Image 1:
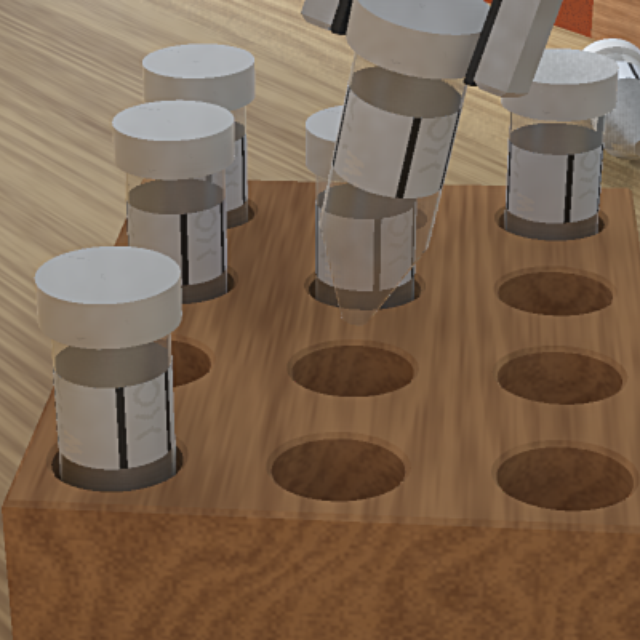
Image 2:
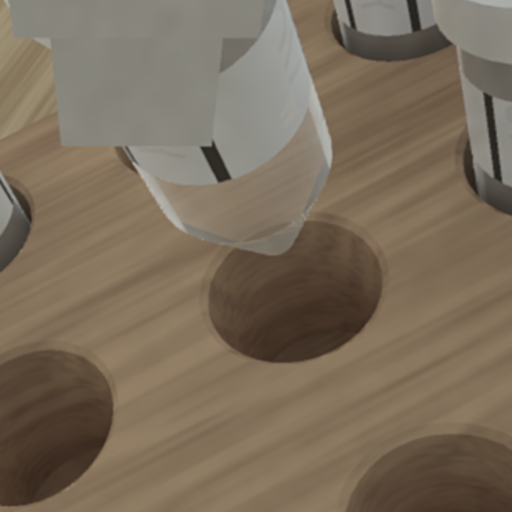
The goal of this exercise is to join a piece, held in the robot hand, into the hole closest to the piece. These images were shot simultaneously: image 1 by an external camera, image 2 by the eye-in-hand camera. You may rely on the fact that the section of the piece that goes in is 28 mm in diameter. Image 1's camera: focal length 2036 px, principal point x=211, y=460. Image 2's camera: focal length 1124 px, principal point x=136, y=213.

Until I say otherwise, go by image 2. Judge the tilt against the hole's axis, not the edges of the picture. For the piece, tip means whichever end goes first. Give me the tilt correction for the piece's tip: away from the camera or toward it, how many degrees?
Toward the camera, 12°
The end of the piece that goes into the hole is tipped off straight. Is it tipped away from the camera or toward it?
away
